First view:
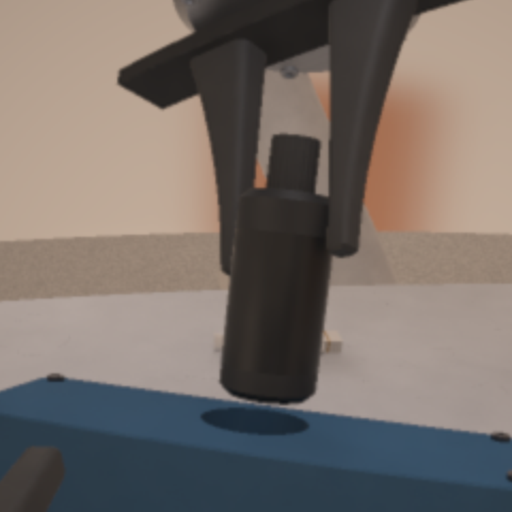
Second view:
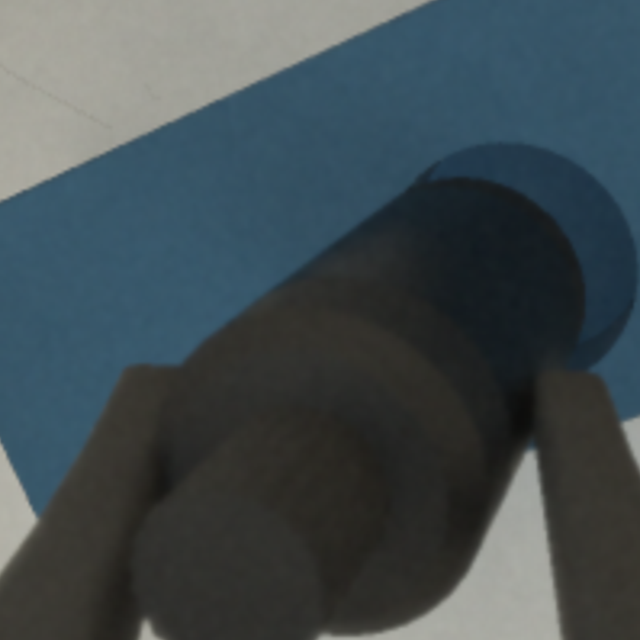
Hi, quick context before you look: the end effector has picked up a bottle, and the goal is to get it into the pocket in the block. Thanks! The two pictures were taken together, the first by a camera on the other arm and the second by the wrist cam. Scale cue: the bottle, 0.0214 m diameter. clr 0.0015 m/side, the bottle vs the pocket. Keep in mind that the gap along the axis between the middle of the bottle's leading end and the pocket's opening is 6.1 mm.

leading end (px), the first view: (266, 395)
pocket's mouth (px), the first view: (255, 420)
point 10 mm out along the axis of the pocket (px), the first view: (259, 376)
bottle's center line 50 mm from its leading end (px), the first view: (293, 166)
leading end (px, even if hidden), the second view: (470, 288)
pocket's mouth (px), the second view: (506, 269)
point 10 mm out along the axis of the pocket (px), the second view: (486, 298)
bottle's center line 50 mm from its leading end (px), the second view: (269, 533)
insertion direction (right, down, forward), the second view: [0.29, -0.23, 0.93]
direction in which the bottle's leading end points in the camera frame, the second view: [0.31, -0.23, 0.92]
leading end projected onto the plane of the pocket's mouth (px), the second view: (483, 271)
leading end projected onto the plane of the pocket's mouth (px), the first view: (264, 422)
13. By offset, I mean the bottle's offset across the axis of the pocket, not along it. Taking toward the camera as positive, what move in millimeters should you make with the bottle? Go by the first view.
-1.0 mm
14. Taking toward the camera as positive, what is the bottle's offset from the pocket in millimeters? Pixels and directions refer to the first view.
1.0 mm
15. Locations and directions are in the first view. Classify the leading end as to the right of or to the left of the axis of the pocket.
right
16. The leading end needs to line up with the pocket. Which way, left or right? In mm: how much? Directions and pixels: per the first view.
left, 2.0 mm
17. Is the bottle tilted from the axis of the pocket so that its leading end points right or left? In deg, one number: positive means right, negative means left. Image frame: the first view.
-1
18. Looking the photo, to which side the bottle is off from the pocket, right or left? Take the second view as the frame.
Left
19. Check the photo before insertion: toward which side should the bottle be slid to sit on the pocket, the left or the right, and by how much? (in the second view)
The right, 2.2 mm
